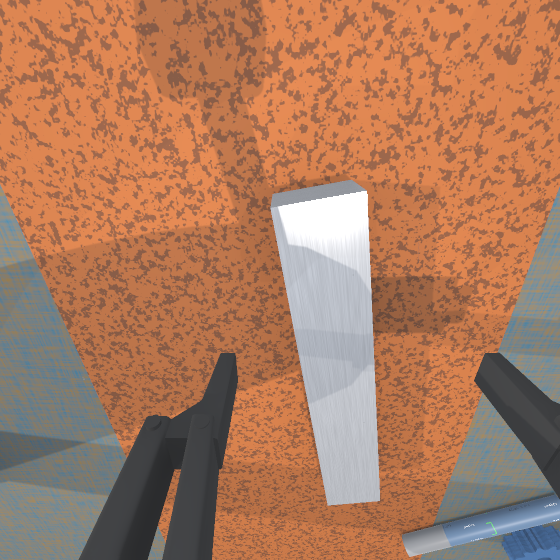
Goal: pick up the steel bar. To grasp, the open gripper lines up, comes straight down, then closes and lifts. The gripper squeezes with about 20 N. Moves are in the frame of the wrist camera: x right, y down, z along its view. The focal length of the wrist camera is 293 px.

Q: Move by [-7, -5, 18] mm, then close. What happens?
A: The fingers miss it, and close on air.

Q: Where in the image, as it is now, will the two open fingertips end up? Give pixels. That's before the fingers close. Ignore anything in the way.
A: [227, 346] and [439, 346]
